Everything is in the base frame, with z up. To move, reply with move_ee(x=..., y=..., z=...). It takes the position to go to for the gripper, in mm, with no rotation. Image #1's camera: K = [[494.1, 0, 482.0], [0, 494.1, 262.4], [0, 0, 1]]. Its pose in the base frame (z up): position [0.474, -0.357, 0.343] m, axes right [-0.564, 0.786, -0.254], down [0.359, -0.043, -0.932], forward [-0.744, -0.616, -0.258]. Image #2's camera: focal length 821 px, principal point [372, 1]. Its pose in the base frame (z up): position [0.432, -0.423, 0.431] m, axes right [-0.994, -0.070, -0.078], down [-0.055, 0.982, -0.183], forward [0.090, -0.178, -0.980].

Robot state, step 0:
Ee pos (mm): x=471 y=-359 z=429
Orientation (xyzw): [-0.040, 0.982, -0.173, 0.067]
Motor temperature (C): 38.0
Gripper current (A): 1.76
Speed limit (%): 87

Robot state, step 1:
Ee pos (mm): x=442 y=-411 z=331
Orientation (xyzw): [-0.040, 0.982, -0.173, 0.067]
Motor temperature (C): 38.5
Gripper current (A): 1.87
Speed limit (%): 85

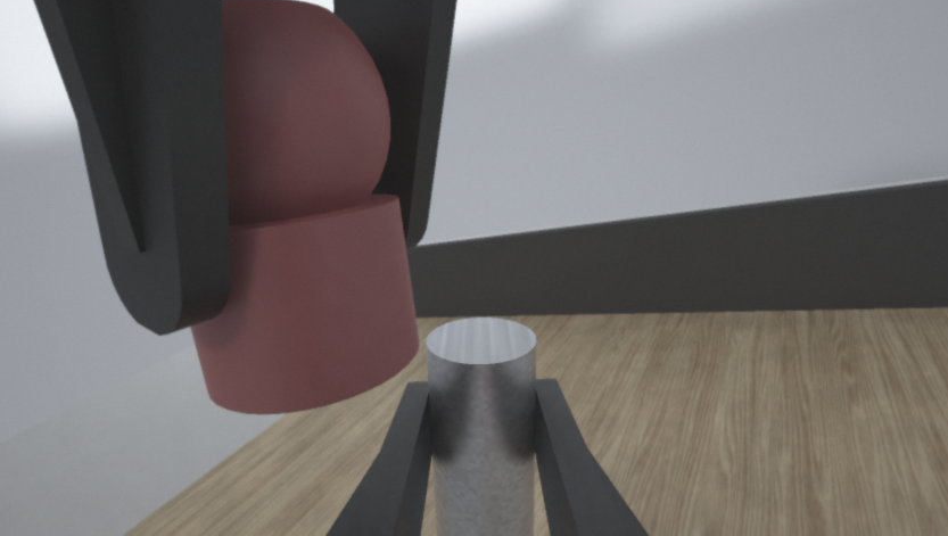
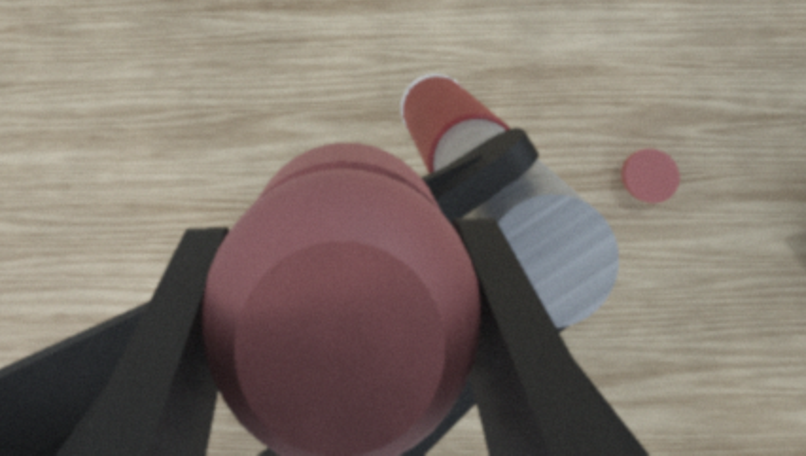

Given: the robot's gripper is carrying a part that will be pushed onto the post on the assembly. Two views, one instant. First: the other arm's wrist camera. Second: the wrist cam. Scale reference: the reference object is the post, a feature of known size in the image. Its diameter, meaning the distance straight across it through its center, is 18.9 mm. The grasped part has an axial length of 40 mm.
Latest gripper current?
1.87 A
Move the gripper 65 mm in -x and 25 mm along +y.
move_ee(x=377, y=-386, z=331)
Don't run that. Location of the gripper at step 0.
x=471 y=-359 z=429
